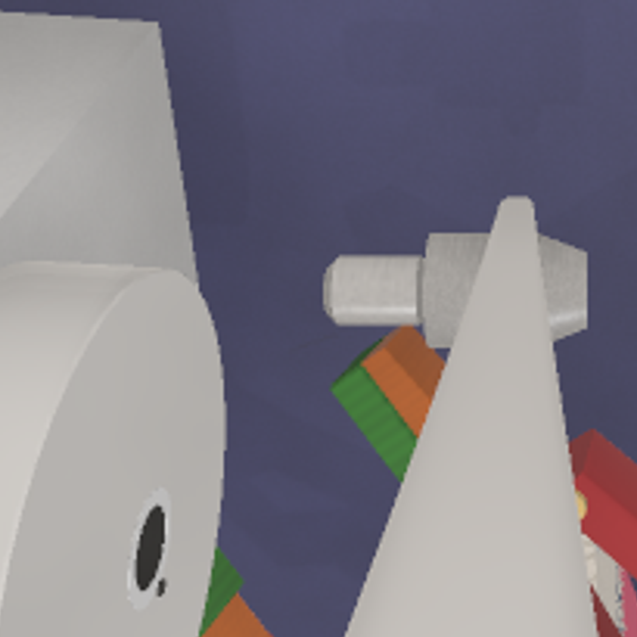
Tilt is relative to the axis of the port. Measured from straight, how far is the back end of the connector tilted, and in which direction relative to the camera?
3°, toward the camera
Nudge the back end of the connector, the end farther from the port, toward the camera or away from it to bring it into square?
Away from it
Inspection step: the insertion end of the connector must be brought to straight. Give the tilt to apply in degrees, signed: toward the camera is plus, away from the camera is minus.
3°
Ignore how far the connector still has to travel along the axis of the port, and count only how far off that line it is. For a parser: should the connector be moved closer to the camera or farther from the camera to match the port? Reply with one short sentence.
It should be moved closer to the camera.
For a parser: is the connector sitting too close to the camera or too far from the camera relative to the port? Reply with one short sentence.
It is too far from the camera.
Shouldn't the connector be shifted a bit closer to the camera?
Yes
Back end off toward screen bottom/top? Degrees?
Toward screen top, 3°
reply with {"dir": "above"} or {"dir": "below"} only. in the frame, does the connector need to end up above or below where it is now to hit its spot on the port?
{"dir": "below"}
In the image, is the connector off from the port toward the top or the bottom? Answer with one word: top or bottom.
top
